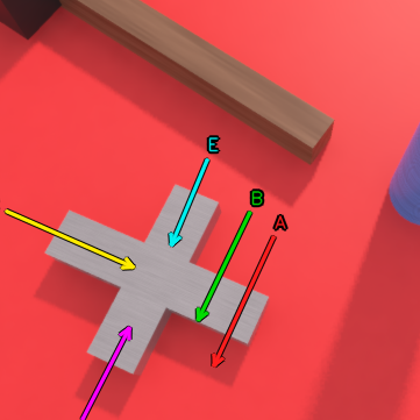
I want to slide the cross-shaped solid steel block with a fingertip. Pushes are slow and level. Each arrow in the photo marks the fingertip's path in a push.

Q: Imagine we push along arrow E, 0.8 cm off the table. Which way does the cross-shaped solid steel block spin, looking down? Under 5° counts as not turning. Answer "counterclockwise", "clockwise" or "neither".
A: neither

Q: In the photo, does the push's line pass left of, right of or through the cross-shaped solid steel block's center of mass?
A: Through it

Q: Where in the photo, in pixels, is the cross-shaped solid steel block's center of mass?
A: (158, 278)

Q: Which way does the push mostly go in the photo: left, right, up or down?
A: down

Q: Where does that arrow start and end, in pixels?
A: From (207, 160) to (171, 244)
